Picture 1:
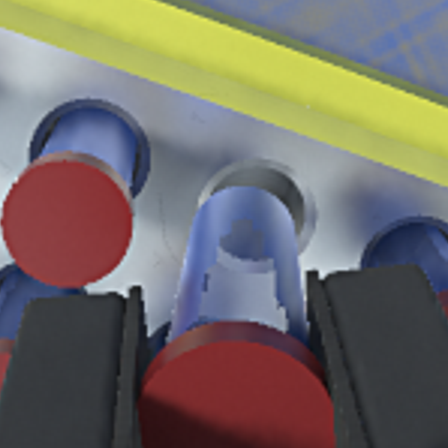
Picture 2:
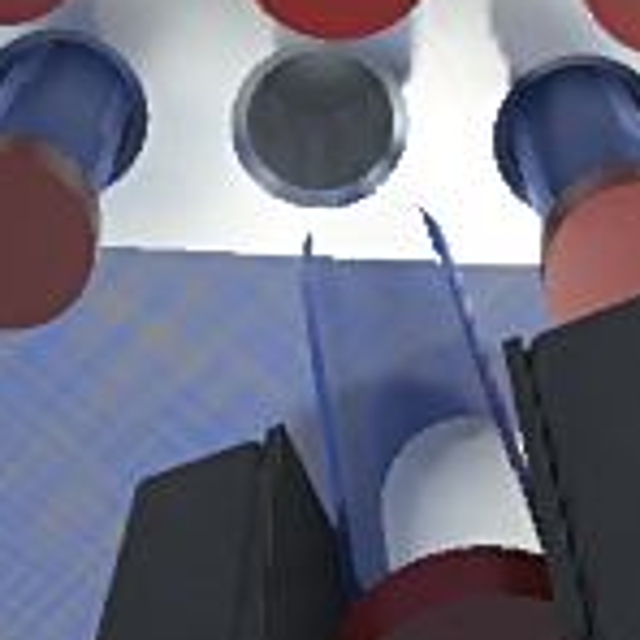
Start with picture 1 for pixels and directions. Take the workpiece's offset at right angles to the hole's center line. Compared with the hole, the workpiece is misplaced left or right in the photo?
Left
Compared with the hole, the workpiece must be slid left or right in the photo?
Right
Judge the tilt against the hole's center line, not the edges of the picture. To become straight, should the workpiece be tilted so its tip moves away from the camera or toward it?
It should be tilted so its tip moves toward the camera.
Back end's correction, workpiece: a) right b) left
a
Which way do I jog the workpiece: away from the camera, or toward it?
away
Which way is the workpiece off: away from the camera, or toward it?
toward
